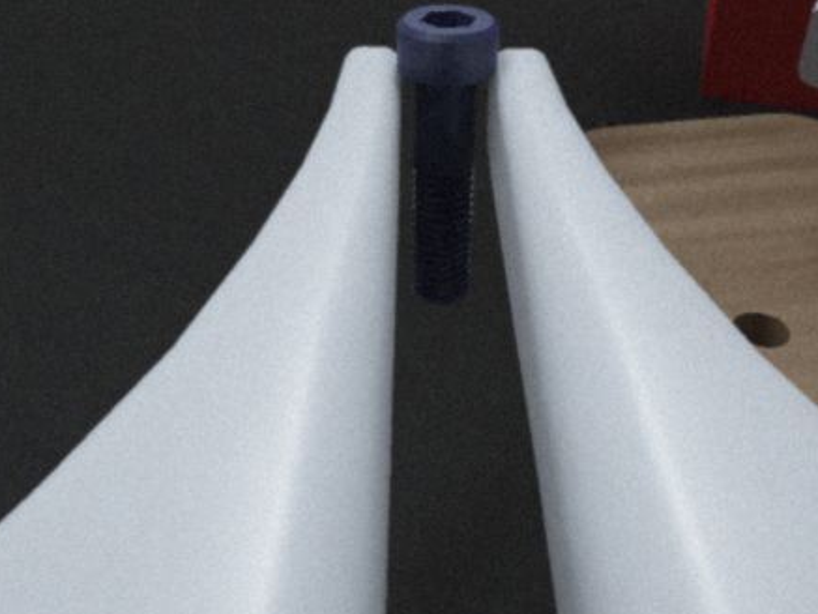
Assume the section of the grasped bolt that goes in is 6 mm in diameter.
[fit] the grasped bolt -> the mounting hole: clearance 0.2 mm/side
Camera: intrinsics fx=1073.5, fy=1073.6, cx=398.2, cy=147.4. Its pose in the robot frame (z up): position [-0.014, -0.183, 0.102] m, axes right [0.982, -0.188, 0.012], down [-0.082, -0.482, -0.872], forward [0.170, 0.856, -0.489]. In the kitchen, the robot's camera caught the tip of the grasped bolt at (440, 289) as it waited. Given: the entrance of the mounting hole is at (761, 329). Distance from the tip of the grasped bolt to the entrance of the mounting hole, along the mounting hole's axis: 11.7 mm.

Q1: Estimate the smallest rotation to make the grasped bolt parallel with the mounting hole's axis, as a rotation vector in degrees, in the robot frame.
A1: [3, 0, 0]
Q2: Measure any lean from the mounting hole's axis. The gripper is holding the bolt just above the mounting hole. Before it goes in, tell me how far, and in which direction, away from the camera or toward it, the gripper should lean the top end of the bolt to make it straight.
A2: 3 degrees, toward the camera
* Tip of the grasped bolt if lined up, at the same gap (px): (780, 245)
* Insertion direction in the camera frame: [-0.01, 0.87, 0.49]
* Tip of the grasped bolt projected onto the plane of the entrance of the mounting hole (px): (436, 377)
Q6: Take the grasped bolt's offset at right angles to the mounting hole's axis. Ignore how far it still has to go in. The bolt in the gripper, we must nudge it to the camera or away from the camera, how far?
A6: Away from the camera, 18 mm.
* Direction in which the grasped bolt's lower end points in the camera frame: [-0.01, 0.90, 0.44]
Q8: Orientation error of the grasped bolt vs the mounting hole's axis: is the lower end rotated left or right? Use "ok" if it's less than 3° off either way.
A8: ok
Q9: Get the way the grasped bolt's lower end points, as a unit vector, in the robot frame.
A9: [-0.01, -0.06, -1.00]
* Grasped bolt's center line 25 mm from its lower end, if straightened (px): (448, 67)
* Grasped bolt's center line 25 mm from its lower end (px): (446, 61)
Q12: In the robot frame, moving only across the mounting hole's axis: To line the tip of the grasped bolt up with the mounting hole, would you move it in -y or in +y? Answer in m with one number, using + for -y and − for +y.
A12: -0.001
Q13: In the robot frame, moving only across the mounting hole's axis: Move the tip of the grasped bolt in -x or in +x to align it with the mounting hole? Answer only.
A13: +x
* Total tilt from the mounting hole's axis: 3°
